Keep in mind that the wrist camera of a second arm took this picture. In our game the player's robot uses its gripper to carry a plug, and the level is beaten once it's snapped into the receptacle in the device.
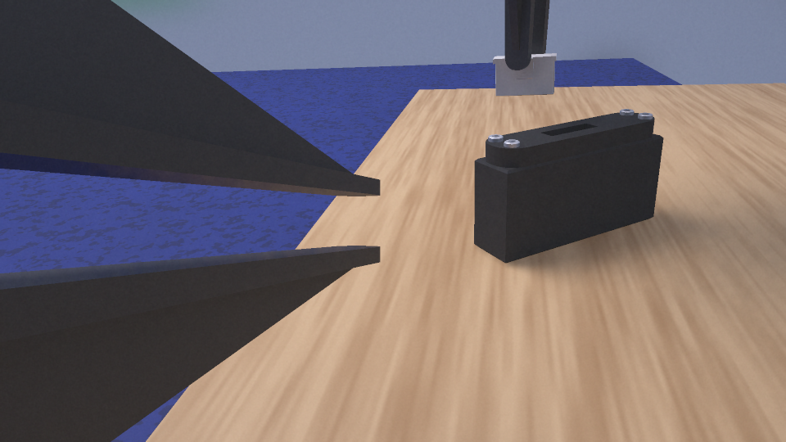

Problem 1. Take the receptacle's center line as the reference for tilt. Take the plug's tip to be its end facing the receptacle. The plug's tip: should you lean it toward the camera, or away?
toward
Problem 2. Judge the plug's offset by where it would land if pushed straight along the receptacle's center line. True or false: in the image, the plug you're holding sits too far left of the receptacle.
True
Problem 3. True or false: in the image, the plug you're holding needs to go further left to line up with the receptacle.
False
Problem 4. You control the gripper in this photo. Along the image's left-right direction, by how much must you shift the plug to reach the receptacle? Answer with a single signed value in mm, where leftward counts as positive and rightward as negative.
-18.4 mm
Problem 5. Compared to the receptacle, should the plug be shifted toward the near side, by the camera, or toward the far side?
Toward the near side, 18.7 mm.
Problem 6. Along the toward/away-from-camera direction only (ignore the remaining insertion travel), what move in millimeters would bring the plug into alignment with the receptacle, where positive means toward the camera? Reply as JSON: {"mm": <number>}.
{"mm": 18.7}
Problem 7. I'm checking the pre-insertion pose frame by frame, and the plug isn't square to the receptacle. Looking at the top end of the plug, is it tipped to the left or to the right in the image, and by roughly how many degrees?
To the left, about 2°
